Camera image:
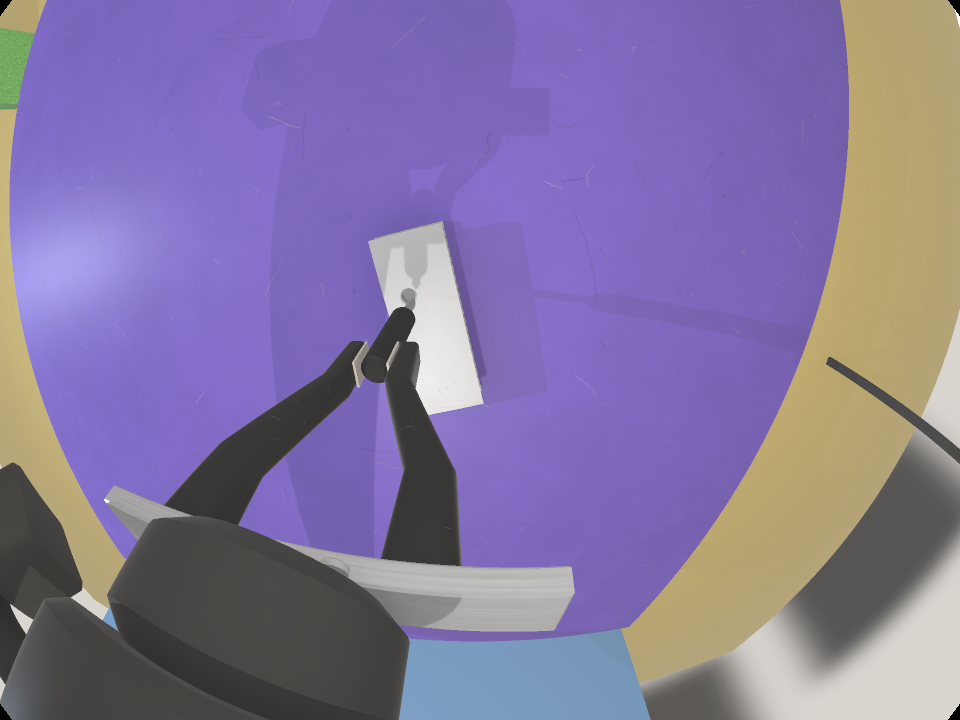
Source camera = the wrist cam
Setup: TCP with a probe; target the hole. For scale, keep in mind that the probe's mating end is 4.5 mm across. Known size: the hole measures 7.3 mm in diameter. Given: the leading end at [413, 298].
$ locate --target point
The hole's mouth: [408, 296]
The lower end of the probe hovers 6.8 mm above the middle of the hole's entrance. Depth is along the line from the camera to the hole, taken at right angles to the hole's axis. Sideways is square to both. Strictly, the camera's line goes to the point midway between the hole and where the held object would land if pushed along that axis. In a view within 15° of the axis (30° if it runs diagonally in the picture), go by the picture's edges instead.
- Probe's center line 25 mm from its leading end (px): [403, 318]
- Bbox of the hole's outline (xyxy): [402, 289, 415, 303]
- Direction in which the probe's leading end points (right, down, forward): [0.04, -0.51, 0.86]
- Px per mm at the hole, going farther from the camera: 1.8
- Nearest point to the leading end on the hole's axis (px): [407, 299]
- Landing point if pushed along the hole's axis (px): [415, 295]
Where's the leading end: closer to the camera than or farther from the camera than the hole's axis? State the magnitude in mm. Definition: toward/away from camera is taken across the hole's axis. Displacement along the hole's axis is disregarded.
2 mm closer
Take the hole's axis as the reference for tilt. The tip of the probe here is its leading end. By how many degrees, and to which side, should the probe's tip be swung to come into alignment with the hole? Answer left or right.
3 degrees, left
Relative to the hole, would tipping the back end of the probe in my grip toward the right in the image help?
Yes
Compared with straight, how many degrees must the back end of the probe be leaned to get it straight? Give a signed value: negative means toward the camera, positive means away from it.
-8°
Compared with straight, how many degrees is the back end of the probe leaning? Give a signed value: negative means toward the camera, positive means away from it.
+8°
